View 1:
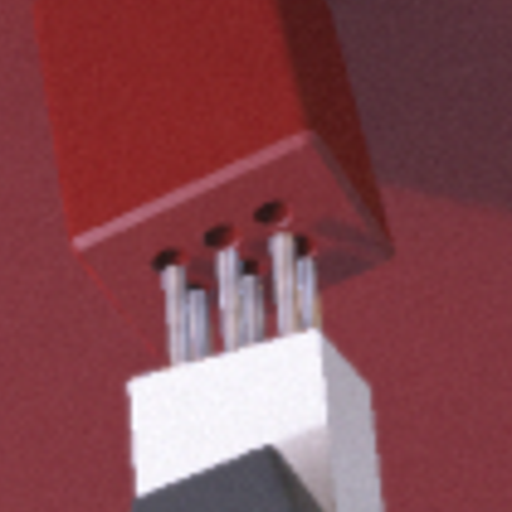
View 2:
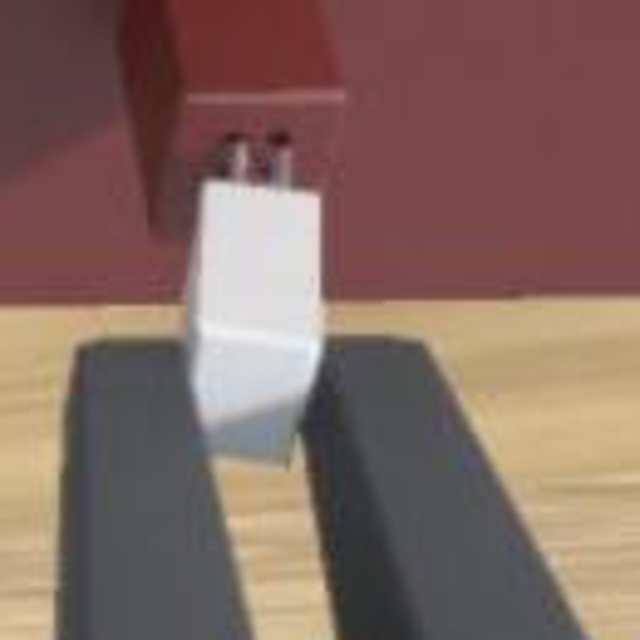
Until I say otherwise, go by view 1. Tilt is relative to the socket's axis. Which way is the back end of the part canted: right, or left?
It's canted left.
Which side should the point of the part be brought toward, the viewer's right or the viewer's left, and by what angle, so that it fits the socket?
The viewer's left, 5.7°
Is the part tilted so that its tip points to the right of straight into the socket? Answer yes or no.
yes
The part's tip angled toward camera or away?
toward
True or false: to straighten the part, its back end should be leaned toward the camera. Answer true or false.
true
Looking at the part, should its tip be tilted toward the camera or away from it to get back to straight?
away
